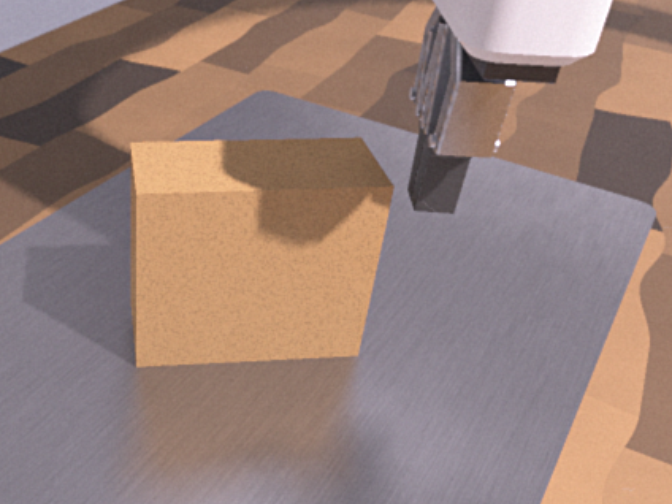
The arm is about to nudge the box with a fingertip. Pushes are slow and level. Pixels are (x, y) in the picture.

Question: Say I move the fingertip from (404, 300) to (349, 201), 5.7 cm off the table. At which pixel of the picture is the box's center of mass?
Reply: (248, 252)

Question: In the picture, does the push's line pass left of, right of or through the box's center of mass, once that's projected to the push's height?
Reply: Right of it

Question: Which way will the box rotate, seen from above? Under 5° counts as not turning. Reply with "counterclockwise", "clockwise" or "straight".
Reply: counterclockwise
